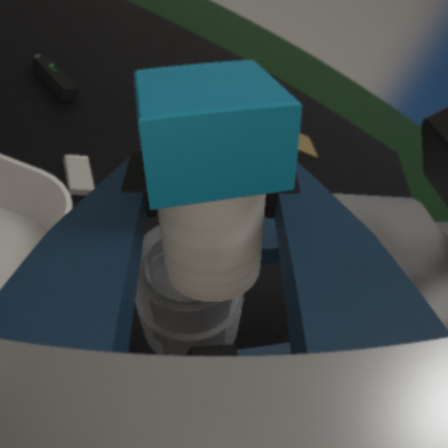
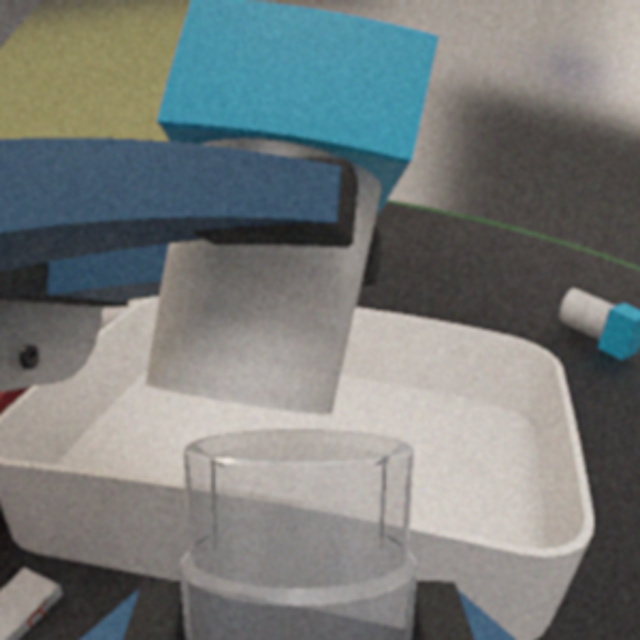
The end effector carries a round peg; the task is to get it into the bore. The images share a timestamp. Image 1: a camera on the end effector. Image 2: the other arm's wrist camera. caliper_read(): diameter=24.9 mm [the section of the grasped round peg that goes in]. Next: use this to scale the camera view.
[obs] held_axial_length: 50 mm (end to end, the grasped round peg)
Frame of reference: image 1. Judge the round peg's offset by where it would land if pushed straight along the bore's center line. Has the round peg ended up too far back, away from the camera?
No

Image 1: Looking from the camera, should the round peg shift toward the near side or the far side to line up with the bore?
Far side

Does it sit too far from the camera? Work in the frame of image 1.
No.

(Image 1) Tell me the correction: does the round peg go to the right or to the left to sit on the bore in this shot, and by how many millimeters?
To the left, 7.1 millimeters

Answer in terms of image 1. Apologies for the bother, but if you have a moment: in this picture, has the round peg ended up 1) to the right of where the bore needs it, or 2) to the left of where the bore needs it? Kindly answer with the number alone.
1

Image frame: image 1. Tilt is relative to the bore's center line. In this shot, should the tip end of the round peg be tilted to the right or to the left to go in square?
It should be tilted to the left.

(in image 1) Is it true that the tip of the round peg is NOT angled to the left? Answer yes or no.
yes

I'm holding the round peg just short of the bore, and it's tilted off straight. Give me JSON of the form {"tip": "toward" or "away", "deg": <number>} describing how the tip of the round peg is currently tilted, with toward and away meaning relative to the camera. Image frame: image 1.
{"tip": "toward", "deg": 11}

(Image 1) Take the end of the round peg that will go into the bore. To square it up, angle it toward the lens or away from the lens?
Away from the lens

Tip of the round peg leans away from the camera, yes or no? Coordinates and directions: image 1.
No
